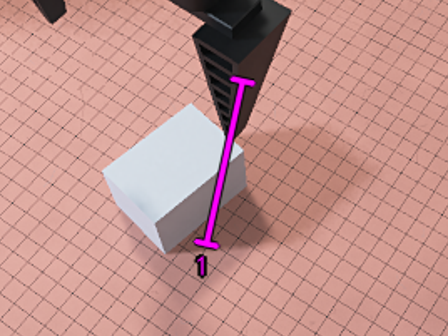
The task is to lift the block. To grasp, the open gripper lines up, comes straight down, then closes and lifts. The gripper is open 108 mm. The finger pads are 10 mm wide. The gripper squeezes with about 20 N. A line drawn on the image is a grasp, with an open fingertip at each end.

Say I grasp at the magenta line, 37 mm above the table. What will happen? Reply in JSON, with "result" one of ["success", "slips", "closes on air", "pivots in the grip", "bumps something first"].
{"result": "slips"}
